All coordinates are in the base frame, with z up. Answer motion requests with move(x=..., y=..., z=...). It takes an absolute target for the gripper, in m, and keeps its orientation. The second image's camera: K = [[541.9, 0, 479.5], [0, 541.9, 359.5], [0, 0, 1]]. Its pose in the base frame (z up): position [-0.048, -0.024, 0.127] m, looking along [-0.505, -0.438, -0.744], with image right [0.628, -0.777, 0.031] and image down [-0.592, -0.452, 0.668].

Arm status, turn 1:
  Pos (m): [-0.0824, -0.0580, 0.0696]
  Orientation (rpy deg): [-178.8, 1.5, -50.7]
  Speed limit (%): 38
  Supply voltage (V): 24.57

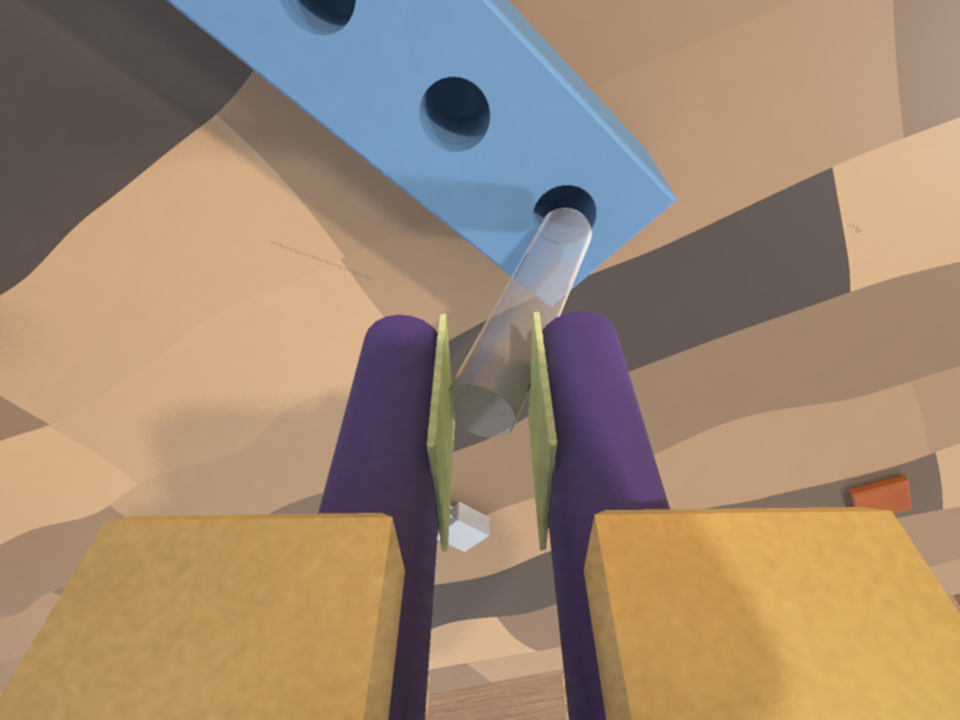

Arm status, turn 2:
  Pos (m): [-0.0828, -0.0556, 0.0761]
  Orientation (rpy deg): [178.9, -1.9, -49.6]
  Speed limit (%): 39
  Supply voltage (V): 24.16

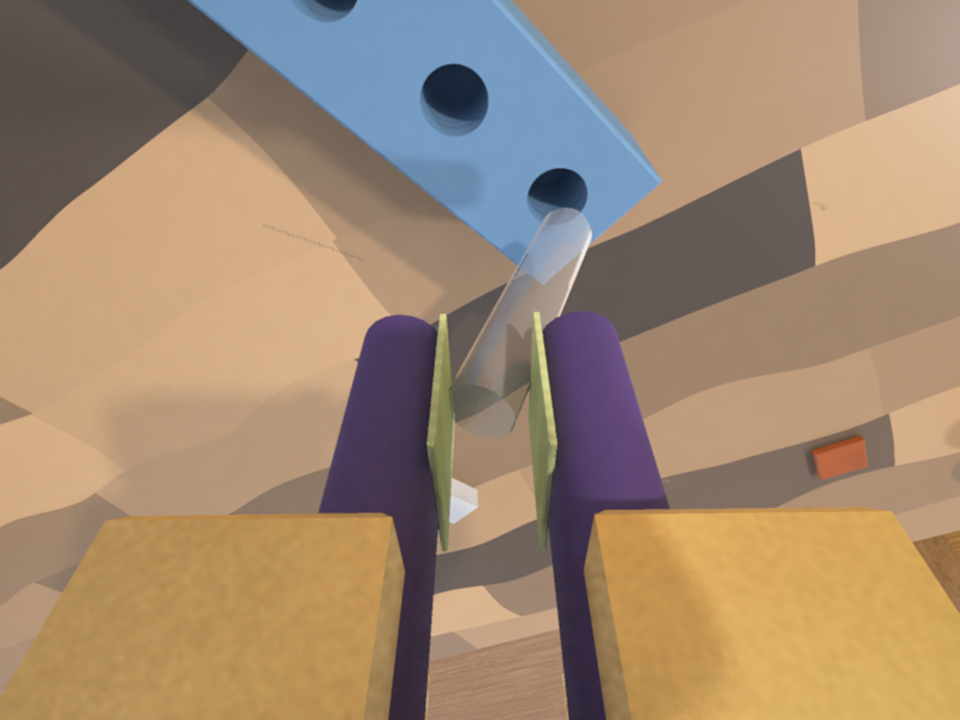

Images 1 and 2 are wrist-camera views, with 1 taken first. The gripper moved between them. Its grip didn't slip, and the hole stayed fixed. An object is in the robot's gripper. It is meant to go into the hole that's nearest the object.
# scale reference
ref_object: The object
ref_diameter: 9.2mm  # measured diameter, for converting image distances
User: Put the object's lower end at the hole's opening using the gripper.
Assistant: move(x=-0.0829, y=-0.0557, z=0.0630)
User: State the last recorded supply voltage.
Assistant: 24.16 V
